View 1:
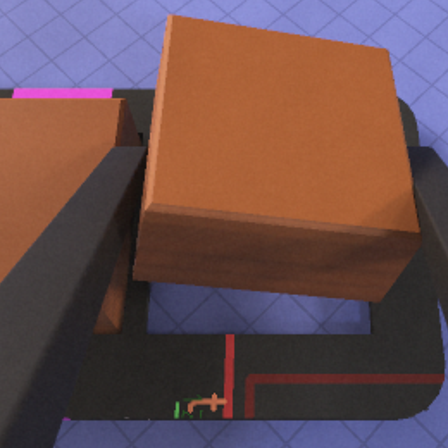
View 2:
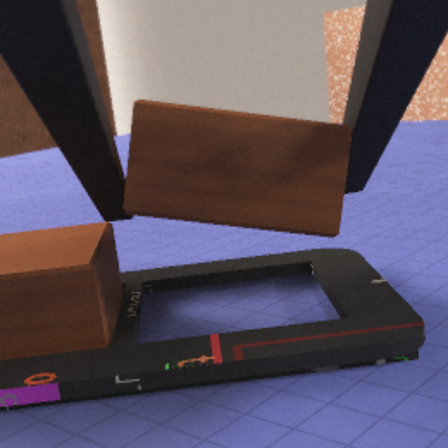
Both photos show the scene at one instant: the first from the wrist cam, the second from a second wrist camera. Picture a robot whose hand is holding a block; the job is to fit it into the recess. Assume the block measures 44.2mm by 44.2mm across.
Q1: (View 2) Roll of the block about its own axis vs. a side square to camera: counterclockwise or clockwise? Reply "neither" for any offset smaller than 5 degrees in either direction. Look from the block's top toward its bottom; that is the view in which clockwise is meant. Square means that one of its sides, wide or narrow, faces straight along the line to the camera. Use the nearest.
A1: neither
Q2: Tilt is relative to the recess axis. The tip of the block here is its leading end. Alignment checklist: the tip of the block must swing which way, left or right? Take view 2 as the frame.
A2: right
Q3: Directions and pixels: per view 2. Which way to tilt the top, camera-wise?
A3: Toward the camera.
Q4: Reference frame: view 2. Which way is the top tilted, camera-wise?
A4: Away from the camera.
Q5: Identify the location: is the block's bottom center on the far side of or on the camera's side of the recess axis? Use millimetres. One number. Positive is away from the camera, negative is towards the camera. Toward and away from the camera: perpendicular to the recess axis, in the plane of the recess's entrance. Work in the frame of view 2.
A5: 0.3
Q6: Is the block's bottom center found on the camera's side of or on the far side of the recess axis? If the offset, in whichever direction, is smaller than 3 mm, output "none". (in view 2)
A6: none
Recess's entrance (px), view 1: x=259, y=225
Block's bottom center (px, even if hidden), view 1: x=258, y=190
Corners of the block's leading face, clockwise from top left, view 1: x=159, y=96, x=351, y=123, x=372, y=299, x=137, y=278
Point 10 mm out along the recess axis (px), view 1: x=258, y=207
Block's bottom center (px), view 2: x=224, y=224
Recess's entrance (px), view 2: x=232, y=297
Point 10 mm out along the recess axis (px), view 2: x=228, y=257
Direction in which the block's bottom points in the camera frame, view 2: [-0.11, 0.99, 0.10]
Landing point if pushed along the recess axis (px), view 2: x=232, y=296
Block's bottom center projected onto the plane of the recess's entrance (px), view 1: x=259, y=224
